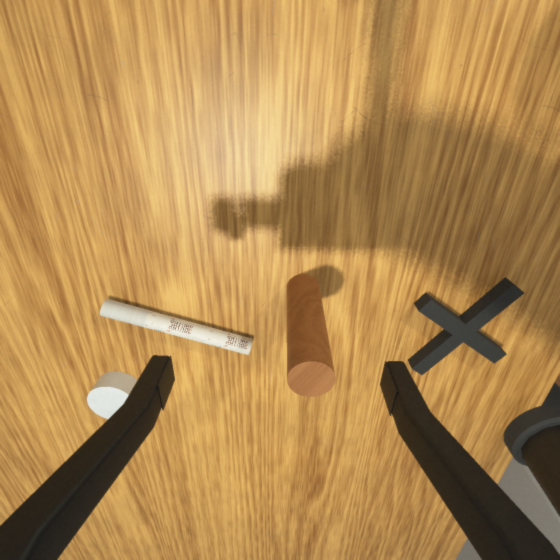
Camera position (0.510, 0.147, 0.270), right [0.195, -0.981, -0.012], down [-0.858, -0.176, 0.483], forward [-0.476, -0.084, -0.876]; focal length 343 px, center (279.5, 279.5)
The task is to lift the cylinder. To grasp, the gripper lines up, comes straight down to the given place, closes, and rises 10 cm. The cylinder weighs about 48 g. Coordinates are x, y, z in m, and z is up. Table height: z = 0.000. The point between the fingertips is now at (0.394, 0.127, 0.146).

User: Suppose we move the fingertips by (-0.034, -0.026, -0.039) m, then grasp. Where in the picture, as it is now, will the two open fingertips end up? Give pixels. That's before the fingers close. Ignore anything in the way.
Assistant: (228, 370) and (387, 374)

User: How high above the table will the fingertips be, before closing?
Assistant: 0.107 m

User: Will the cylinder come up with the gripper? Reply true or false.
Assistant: true
